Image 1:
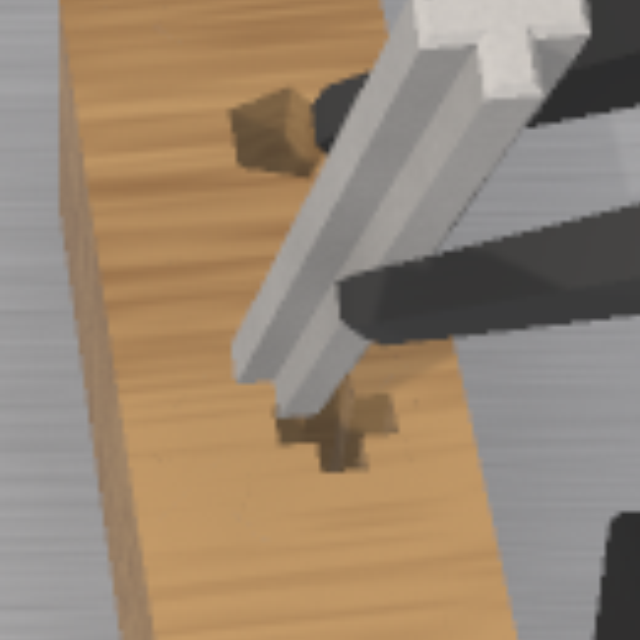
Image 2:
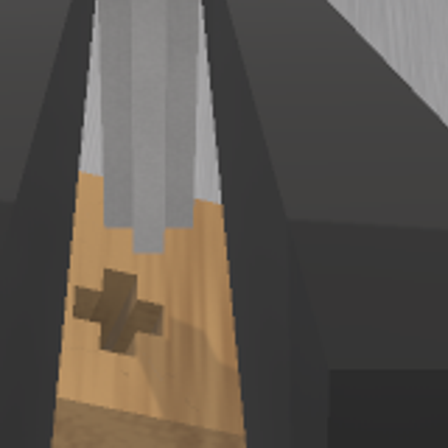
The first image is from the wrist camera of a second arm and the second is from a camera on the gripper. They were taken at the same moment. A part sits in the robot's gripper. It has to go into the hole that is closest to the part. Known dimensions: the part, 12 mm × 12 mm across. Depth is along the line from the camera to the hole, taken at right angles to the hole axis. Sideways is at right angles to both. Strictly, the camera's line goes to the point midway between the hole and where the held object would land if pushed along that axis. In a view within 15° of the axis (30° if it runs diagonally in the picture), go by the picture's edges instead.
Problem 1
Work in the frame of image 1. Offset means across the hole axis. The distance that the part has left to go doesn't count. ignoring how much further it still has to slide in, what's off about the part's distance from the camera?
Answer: it's too close

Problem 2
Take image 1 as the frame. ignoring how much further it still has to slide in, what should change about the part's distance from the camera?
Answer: make it farther

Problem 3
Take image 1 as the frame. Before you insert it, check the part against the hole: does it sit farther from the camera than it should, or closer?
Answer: Closer

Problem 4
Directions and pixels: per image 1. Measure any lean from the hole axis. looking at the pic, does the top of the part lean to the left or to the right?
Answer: right

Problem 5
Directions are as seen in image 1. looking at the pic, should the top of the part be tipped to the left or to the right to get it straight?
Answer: left

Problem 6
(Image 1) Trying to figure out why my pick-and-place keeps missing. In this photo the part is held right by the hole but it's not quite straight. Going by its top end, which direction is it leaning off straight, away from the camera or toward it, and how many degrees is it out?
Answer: Toward the camera, 16°

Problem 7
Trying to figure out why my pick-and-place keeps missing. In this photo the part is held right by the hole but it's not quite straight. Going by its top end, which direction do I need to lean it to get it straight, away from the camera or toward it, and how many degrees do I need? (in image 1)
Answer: Away from the camera, 16°

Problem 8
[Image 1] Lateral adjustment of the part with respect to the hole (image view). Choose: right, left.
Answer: Right

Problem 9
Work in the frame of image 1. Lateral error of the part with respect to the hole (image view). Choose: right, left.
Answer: Left
